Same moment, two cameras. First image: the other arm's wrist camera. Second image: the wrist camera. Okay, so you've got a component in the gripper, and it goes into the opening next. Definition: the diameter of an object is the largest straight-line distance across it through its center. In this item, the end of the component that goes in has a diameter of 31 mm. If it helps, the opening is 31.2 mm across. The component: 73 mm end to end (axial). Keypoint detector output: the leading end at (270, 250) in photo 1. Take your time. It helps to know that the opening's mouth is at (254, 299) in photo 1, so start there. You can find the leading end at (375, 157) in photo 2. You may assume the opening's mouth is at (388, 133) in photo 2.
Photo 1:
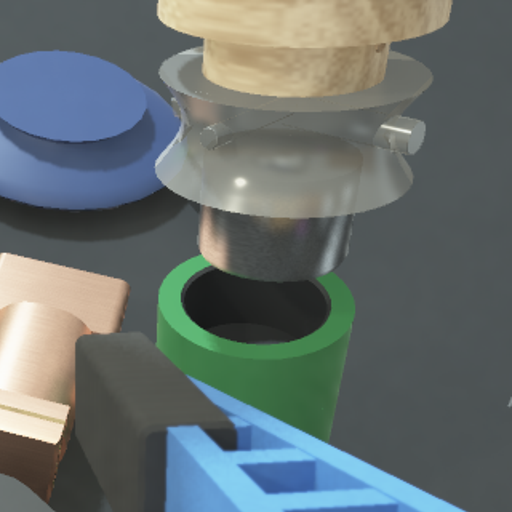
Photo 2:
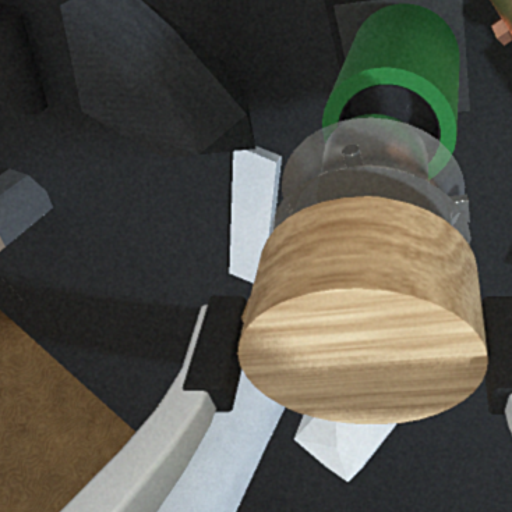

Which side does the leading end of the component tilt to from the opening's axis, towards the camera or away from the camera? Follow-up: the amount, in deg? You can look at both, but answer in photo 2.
towards, 4 degrees

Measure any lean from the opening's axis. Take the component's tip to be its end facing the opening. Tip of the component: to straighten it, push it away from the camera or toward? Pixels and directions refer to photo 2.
Away

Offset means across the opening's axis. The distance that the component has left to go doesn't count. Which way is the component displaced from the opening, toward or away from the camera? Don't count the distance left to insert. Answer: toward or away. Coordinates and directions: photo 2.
away

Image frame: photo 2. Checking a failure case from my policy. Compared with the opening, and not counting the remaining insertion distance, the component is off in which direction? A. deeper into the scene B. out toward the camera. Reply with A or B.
A

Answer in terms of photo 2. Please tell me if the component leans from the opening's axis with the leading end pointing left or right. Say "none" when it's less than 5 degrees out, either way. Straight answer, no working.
left
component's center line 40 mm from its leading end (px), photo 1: (293, 59)
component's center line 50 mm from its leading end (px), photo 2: (368, 283)
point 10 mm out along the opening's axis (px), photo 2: (385, 149)
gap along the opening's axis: 1.4 cm
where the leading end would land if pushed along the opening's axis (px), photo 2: (381, 134)
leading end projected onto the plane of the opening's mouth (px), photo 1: (264, 303)

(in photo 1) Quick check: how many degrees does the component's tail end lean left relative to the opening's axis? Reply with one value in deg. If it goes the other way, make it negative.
1
